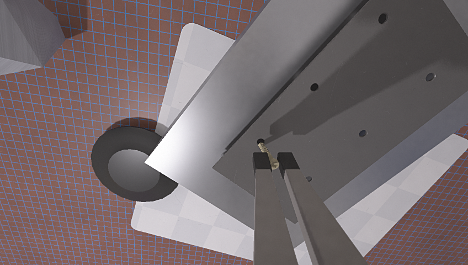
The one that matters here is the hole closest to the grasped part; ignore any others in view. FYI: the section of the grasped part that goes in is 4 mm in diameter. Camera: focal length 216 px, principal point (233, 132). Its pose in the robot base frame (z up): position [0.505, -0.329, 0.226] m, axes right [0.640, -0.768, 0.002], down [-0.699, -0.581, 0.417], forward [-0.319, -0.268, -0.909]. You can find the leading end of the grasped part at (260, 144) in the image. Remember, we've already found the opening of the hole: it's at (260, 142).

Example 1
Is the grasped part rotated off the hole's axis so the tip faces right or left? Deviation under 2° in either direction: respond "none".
Left
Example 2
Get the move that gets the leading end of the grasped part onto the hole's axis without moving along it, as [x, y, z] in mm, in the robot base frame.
[1.4, 1.3, 0.0]
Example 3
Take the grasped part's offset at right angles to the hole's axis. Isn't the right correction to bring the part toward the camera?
Yes
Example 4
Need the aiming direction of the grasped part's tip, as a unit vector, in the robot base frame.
[-0.12, 0.16, -0.98]
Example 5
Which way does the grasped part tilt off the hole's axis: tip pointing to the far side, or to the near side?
Near side
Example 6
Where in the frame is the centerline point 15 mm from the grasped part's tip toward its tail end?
(268, 155)
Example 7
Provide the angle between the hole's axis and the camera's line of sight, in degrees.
28.0
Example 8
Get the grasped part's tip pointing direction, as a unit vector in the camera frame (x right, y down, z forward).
[-0.20, -0.42, 0.89]
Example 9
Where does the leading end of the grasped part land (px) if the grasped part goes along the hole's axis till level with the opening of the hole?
(260, 144)
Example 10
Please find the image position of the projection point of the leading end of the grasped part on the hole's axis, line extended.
(260, 142)
